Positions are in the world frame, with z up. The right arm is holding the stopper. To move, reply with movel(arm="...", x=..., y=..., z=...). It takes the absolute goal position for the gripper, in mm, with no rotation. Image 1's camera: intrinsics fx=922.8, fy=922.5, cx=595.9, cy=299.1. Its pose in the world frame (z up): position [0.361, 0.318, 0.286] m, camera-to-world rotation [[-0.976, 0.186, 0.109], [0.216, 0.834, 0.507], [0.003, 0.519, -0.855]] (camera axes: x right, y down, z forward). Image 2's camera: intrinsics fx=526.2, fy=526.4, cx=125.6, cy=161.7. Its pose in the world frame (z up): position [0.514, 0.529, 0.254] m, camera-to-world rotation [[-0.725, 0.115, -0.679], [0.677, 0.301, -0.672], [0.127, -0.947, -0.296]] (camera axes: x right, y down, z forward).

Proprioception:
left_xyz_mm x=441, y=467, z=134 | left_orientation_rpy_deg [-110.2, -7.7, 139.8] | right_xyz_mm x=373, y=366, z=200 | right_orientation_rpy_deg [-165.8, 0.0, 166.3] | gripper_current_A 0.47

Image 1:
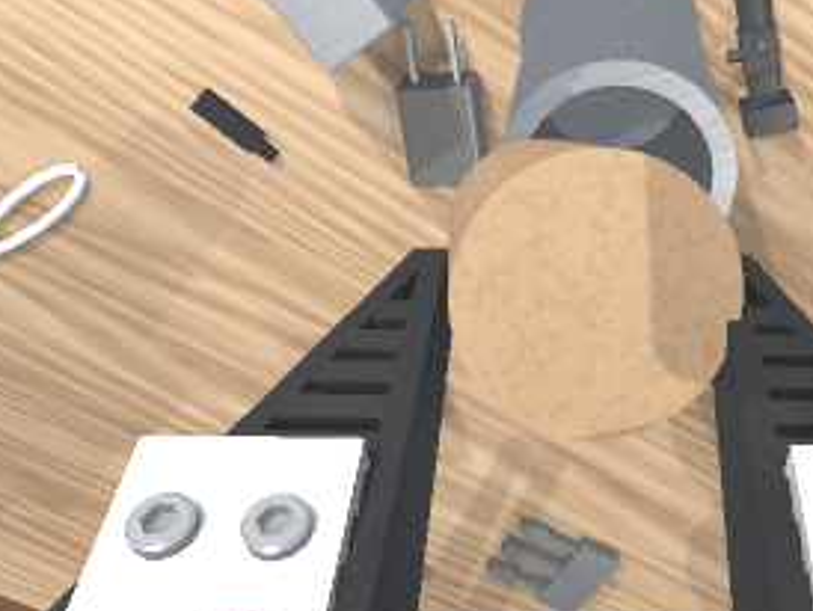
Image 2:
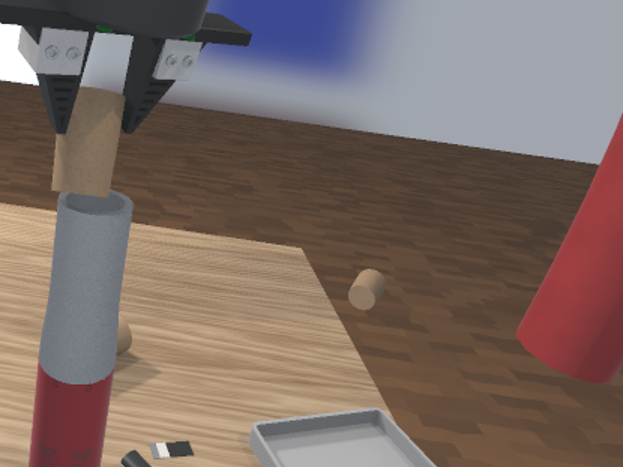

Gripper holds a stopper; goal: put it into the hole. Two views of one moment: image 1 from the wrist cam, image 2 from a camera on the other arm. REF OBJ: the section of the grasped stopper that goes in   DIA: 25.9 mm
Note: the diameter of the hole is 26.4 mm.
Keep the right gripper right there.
movel(arm="right", x=373, y=366, z=200)
